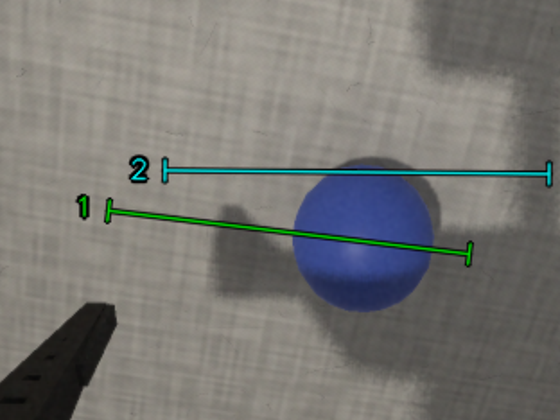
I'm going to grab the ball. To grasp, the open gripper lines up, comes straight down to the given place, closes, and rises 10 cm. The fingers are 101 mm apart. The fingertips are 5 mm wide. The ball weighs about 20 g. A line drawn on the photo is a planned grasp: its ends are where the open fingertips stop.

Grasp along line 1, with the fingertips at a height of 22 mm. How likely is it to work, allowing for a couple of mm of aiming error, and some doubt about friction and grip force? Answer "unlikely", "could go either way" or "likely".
likely
